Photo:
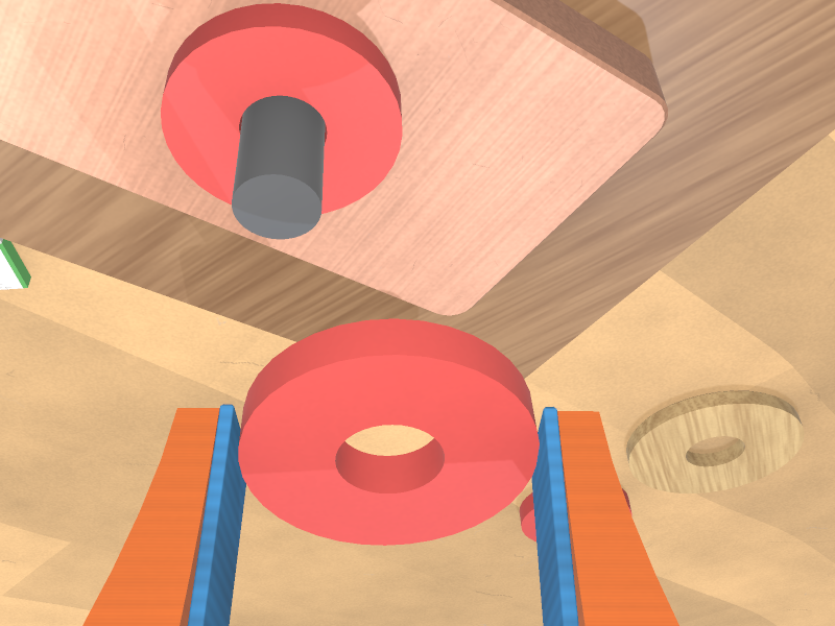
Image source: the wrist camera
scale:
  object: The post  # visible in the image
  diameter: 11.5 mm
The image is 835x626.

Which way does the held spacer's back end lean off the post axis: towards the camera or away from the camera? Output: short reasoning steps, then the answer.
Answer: If it were straight, the held spacer would be seen about 57° from end-on
It's seen about 49° from end-on
Its back end leans 57 - 49 = 8° towards the camera, so its leading end points away from the camera
Answer: Towards
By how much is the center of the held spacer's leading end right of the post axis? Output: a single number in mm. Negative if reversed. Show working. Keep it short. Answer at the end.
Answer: Leading end at (389, 422), post at (276, 208)
Gap along the axis ≈ 28.7 mm
Pushed straight on, it lands at (384, 243)
Its miss has a component of 108.8 px right
Scale that way ≈ 7.63 px/mm
Offset = 108.8 / 7.63 = 14.3 mm
Answer: 14.3
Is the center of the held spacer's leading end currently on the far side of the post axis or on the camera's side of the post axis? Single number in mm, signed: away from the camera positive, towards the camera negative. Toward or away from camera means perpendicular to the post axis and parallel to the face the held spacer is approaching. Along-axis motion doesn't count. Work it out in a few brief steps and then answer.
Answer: Leading end at (389, 422), post at (276, 208)
Gap along the axis ≈ 28.7 mm
Pushed straight on, it lands at (384, 243)
Its miss has a component of 30.9 px away from the camera
Scale that way ≈ 5.4 px/mm
Offset = 30.9 / 5.4 = 5.7 mm
Answer: 5.7
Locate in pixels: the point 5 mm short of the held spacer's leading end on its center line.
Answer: (390, 456)
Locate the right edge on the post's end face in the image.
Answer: (321, 209)
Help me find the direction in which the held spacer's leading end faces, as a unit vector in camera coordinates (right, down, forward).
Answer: [-0.05, -0.68, 0.73]
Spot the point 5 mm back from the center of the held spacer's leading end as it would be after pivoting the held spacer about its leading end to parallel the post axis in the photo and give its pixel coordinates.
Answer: (389, 460)
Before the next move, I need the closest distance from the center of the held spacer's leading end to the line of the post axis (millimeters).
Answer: 15.4
